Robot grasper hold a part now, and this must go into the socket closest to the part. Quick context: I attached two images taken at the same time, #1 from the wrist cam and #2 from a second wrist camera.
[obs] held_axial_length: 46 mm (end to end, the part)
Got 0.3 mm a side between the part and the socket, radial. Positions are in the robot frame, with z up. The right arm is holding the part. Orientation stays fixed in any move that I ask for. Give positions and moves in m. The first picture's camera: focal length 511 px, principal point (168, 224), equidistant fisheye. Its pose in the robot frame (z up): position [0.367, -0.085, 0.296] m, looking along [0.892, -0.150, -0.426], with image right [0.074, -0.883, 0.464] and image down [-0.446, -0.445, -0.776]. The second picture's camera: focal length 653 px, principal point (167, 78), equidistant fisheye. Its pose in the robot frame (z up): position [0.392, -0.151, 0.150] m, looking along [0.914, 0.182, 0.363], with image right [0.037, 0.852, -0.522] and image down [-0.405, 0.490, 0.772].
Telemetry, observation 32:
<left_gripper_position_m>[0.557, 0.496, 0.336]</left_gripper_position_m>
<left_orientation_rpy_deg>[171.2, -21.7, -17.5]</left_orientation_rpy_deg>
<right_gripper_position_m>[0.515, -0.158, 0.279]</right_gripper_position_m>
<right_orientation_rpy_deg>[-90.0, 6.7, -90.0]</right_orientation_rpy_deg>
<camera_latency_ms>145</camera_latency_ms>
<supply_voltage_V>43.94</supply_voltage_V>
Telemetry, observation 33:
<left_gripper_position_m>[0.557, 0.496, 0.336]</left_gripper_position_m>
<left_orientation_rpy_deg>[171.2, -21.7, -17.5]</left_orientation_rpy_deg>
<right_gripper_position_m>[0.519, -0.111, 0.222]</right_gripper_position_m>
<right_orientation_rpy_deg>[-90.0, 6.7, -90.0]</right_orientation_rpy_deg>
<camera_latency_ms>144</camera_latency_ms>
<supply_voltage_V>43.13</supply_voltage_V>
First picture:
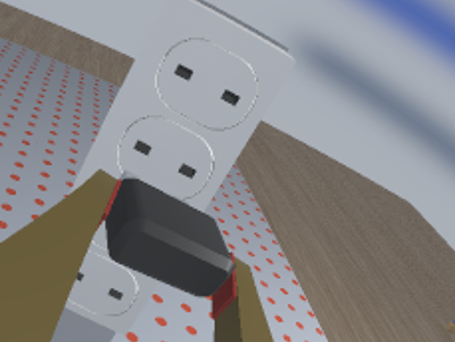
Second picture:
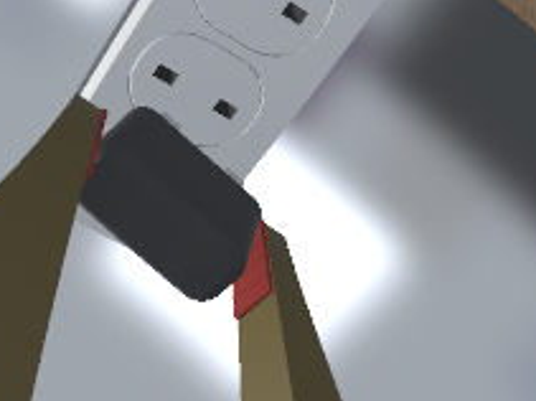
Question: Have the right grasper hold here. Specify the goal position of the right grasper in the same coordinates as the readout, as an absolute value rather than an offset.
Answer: [0.519, -0.111, 0.222]

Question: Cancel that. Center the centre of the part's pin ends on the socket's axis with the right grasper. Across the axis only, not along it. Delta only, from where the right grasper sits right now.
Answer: [0.000, -0.001, 0.000]

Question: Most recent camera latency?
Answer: 144 ms
